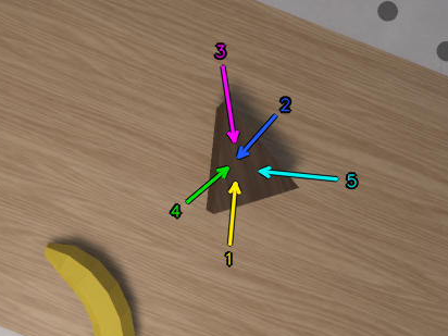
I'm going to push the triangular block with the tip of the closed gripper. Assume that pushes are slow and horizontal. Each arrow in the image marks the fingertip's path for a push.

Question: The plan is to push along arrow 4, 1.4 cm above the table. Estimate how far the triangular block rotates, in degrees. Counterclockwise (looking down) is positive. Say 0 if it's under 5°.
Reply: 0
